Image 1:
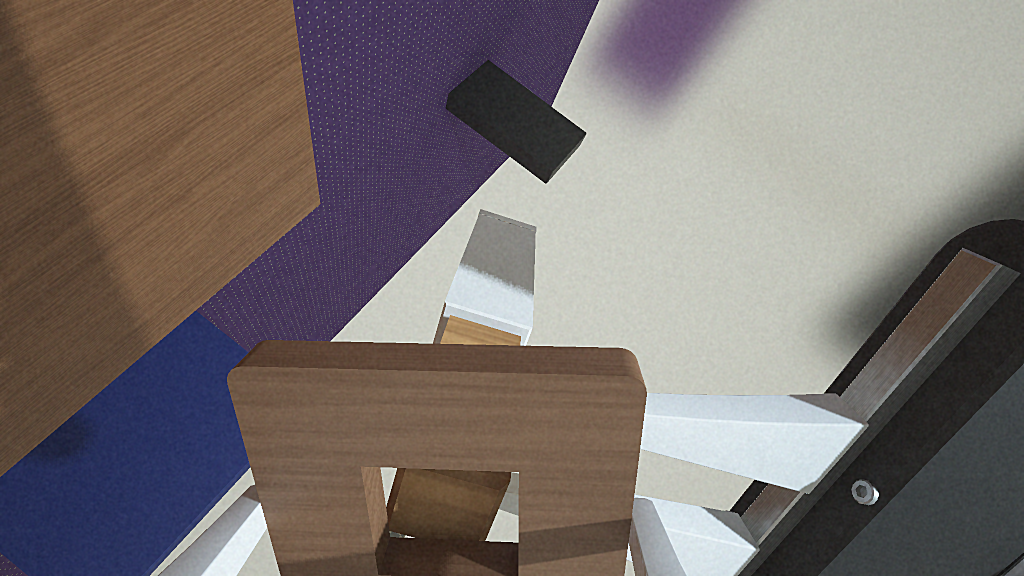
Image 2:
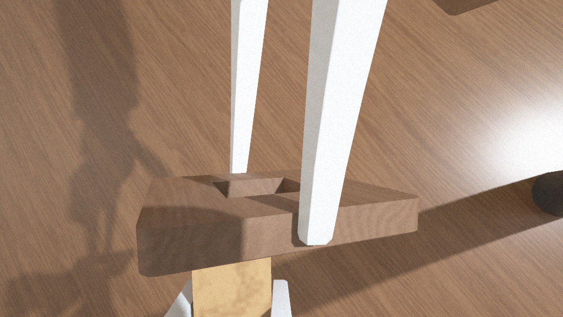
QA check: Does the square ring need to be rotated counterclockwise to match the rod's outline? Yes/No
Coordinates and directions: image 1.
No
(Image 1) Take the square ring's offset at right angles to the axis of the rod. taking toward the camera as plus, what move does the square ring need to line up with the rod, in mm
-6.7 mm
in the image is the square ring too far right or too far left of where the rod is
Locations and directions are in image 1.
too far right
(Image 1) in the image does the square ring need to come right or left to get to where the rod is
left
